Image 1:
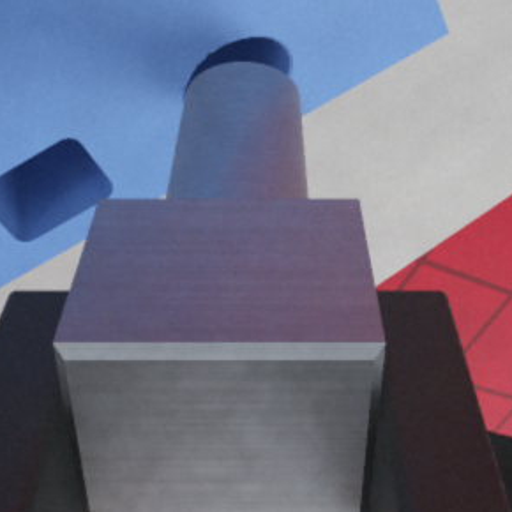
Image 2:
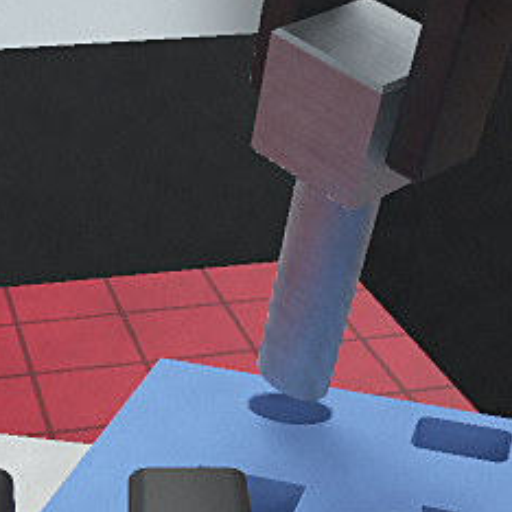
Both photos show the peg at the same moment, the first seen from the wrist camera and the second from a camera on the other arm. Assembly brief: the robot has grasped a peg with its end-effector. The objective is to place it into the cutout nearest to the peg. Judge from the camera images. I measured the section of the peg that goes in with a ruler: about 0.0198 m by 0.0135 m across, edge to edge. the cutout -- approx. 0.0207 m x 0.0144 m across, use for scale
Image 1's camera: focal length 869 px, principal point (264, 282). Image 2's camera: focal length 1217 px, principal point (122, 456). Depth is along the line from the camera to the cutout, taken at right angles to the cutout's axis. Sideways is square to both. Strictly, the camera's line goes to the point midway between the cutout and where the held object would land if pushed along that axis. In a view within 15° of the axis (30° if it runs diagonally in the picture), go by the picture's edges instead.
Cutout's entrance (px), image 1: (238, 81)
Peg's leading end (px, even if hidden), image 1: (242, 96)
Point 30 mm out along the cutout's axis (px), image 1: (277, 166)
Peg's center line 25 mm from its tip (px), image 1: (239, 162)
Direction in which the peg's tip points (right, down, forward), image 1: [0.00, -0.57, 0.82]
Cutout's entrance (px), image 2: (289, 407)
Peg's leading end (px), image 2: (291, 379)
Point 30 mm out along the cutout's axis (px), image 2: (298, 295)
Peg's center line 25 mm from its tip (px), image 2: (311, 296)
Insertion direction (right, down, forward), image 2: [0.01, 0.84, 0.54]
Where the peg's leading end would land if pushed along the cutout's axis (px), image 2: (288, 410)
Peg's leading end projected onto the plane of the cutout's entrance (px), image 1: (232, 75)
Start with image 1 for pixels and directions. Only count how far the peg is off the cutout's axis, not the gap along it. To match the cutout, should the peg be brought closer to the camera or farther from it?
Farther
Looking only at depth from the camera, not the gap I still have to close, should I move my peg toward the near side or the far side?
Toward the far side.
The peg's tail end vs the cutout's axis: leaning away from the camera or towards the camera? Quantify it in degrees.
9.1 deg towards
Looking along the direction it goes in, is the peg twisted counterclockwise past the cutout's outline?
No.
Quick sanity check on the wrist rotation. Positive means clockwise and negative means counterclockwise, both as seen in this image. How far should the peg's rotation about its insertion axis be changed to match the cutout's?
-27.0°
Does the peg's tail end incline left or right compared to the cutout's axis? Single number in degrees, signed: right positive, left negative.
-10.5
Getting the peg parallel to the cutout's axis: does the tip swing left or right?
Left
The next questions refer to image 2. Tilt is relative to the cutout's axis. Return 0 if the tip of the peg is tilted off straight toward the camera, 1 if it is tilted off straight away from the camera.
1
